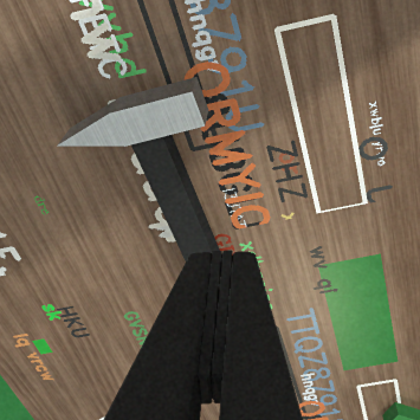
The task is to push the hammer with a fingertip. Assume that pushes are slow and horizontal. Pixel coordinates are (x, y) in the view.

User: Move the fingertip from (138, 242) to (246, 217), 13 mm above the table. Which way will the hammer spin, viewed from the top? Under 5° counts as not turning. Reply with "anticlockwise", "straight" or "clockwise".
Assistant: anticlockwise
